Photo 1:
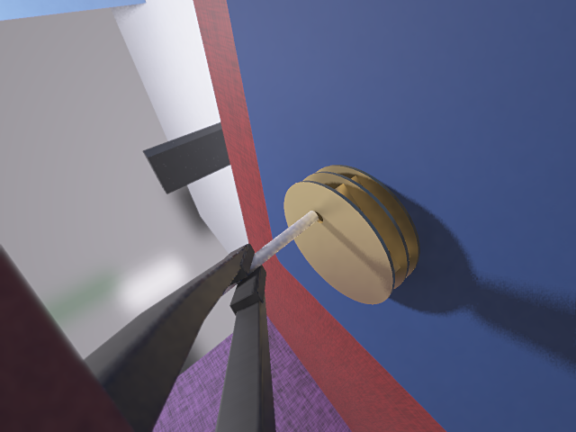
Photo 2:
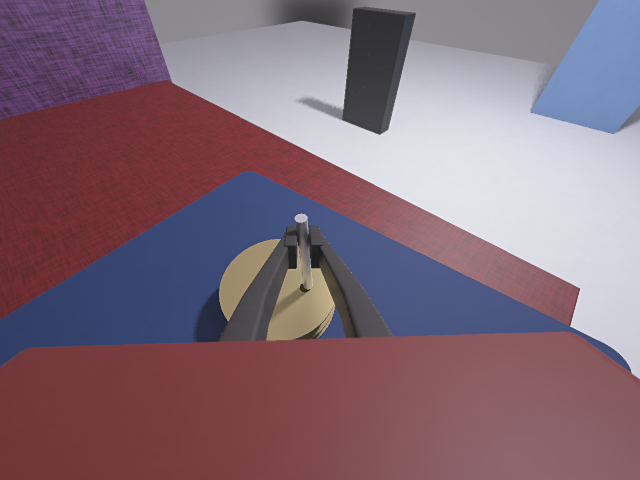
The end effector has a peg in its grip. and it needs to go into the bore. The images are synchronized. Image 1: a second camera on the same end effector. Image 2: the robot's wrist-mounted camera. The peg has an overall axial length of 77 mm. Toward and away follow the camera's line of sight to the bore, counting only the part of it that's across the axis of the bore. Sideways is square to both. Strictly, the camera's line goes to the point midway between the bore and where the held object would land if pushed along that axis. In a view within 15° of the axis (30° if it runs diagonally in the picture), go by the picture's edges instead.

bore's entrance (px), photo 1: x=318, y=217
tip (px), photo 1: x=314, y=215
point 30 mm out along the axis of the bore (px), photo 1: x=284, y=241
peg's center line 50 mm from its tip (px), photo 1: x=256, y=260
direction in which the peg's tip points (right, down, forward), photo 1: [0.75, -0.53, 0.39]
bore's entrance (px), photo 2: x=304, y=287
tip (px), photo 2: x=308, y=285
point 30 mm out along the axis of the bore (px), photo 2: x=304, y=266
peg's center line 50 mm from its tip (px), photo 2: x=304, y=246
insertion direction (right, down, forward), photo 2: [-0.01, 0.69, 0.73]
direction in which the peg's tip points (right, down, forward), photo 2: [0.05, 0.69, 0.73]
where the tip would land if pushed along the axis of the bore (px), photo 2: x=308, y=286
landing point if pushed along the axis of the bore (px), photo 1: x=315, y=214
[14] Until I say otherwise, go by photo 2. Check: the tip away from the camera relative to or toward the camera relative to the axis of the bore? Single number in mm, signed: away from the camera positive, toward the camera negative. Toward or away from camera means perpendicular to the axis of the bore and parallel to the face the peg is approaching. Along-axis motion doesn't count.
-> 1.5
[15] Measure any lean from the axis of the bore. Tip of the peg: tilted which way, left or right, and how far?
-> 3° to the right
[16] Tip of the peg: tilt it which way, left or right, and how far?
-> 3° to the left
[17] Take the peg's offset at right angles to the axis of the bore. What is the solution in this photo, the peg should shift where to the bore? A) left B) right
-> A
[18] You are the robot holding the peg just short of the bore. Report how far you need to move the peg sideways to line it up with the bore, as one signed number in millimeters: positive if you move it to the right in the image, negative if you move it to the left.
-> -2.7 mm
